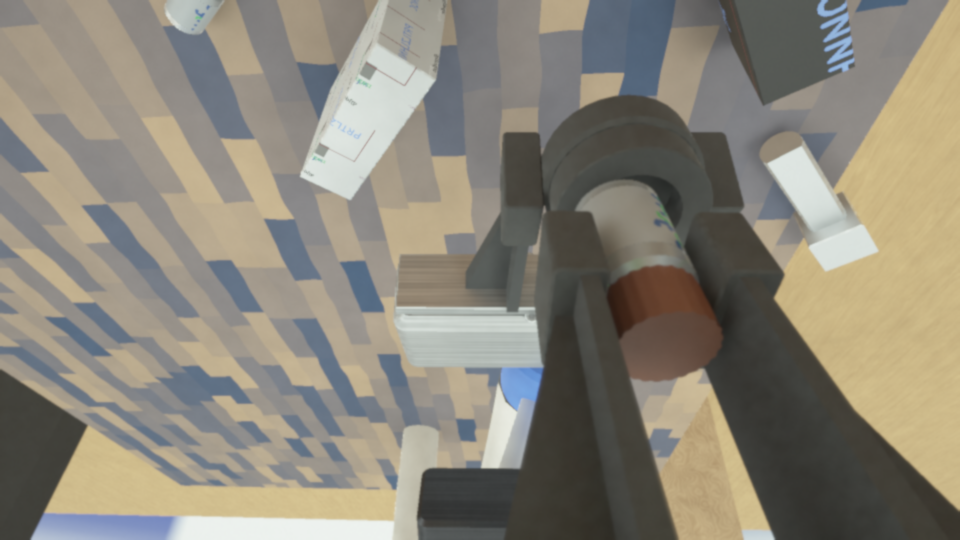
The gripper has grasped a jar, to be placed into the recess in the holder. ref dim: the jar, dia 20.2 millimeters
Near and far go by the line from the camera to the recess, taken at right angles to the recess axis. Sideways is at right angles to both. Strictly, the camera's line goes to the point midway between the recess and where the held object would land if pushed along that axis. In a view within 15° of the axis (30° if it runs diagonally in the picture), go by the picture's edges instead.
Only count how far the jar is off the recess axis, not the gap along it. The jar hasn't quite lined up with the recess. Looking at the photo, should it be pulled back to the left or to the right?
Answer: It should be pulled back to the right.

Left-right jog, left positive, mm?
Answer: -3.5 mm

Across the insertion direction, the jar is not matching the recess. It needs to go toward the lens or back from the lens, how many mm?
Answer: Back from the lens, 4.0 mm.

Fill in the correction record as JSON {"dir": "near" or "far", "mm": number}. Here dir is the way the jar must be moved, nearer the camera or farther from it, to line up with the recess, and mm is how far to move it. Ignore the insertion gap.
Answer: {"dir": "far", "mm": 4.0}

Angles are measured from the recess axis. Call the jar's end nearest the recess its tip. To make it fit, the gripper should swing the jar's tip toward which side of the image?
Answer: Right

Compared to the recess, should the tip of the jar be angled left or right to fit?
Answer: Right.
